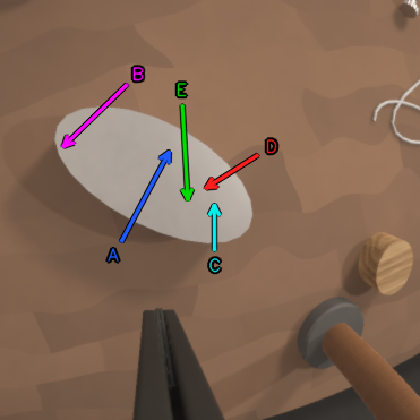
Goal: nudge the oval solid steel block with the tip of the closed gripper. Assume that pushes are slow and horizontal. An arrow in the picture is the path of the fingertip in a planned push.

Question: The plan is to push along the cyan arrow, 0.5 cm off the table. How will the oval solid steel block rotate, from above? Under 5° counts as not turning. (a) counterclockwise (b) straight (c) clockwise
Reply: a
